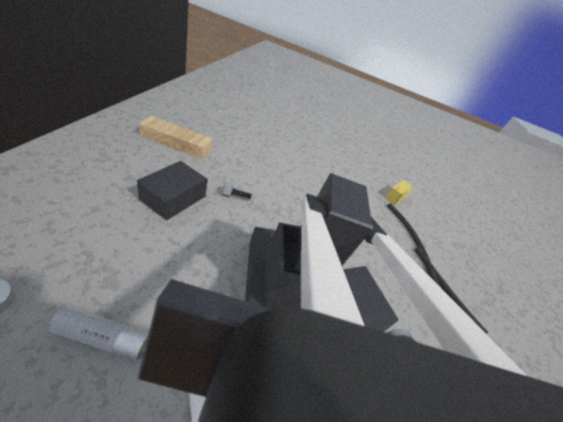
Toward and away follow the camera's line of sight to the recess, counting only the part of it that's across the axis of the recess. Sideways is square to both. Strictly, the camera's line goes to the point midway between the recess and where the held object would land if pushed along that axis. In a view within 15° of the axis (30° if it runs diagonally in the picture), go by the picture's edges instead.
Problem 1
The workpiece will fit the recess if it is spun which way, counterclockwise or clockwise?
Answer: counterclockwise

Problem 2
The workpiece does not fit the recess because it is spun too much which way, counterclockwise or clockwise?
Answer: clockwise

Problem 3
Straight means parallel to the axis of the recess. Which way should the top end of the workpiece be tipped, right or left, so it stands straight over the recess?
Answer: It should be tipped left.

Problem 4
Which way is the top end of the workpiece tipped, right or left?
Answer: It's tipped right.

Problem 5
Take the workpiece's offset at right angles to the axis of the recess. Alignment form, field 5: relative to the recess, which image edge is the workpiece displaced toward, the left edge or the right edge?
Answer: Right edge
